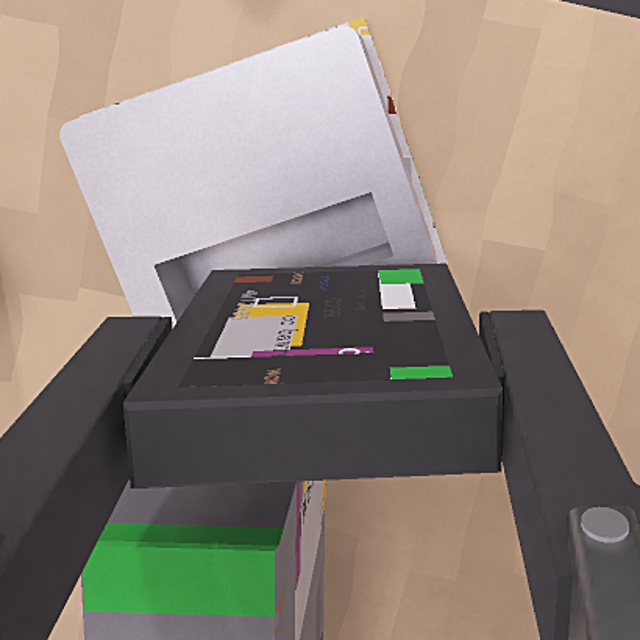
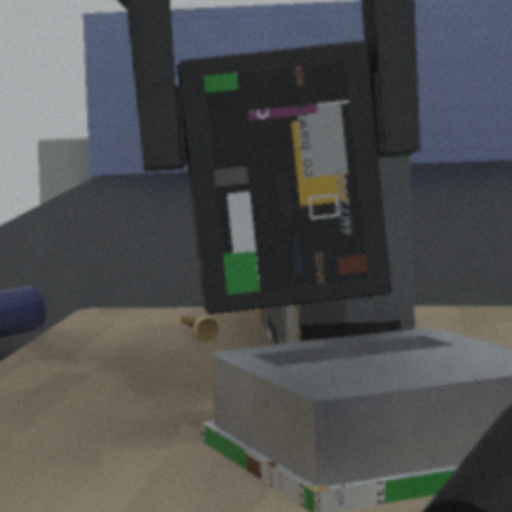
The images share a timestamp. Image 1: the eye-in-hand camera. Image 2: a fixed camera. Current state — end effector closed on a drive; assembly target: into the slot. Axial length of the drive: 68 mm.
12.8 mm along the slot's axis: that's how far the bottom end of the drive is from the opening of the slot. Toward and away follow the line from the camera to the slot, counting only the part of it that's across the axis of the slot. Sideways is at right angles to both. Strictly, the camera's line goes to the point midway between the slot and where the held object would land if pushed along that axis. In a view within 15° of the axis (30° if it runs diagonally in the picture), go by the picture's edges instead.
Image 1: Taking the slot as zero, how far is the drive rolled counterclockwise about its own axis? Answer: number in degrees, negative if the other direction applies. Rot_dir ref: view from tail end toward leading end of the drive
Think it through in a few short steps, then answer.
Across its leading end, its midline runs from (218, 296) to (442, 289)
Matched to the slot, that would run from (225, 329) to (436, 256)
So it's rolled about 18° clockwise
Final answer: -18

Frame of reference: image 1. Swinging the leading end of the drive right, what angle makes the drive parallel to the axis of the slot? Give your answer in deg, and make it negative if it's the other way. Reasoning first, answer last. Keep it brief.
Leading end at (331, 293)
50 mm back along its center line: (322, 387)
If it were straight, that would be at (299, 382)
The difference has a component of 22.5 px right
At about 6.52 px/mm, that's 22.5 / 6.52 = 3.5 mm
Its tail end leans asin(3.5 / 50) = 4° that way, so its leading end points left
Final answer: 4

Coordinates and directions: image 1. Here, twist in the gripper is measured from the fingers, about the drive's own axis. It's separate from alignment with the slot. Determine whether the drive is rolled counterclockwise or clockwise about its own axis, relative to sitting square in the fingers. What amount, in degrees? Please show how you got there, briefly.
Across its leading end, its midline runs from (218, 296) to (442, 289)
Square in the fingers, that would run from (218, 296) to (442, 289)
So it's rolled about 0°
Final answer: 0°
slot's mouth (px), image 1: (273, 260)
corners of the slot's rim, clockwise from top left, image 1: (153, 265), (371, 191), (393, 256), (178, 327)
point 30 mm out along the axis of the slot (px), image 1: (247, 296)
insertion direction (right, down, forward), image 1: [0.01, -0.18, 0.98]
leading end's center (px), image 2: (296, 301)
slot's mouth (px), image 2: (354, 350)
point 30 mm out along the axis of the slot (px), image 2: (350, 237)
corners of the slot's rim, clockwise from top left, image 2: (250, 355), (423, 335), (456, 344), (277, 366)
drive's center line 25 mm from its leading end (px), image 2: (286, 209)
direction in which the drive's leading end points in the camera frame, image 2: [0.11, 0.99, 0.03]
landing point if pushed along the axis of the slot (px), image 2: (297, 349)
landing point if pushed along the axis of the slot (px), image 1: (336, 278)
